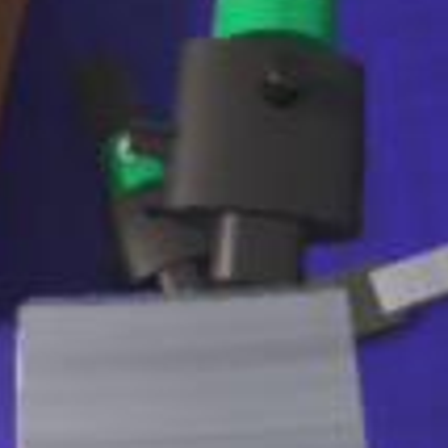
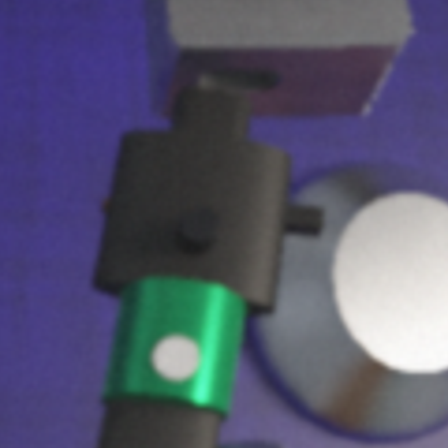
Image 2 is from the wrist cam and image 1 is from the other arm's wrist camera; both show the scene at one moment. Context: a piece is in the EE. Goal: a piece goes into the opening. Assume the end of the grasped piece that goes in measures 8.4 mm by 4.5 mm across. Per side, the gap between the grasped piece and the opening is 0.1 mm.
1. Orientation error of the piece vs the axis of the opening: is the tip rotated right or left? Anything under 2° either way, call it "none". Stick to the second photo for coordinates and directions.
right
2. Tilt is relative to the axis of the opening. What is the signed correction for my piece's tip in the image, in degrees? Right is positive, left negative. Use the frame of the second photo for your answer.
-10°
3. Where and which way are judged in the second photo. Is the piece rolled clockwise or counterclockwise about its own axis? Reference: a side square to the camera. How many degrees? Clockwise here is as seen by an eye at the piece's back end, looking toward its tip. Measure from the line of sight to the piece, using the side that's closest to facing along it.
clockwise, 2°
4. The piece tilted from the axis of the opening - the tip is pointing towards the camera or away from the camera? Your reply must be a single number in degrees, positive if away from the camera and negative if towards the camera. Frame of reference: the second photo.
3
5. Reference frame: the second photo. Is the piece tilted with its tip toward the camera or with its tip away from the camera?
It's tilted 3° with its tip away from the camera.
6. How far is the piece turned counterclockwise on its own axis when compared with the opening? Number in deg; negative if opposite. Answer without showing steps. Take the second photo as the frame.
3
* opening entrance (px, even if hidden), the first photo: x=221, y=315
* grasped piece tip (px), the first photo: x=255, y=289
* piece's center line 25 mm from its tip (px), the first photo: x=275, y=40
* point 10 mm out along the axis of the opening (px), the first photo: x=212, y=208
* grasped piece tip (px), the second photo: x=213, y=98
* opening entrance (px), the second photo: x=240, y=81
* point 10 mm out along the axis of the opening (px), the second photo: x=248, y=164
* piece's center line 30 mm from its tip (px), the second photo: x=171, y=367
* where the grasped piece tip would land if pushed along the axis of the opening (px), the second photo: x=212, y=81
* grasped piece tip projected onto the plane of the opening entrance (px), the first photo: x=258, y=312
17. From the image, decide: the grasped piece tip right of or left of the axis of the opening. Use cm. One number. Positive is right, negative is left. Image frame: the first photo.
0.31
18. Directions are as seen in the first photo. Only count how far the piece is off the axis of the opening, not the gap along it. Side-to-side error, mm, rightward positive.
3.1 mm
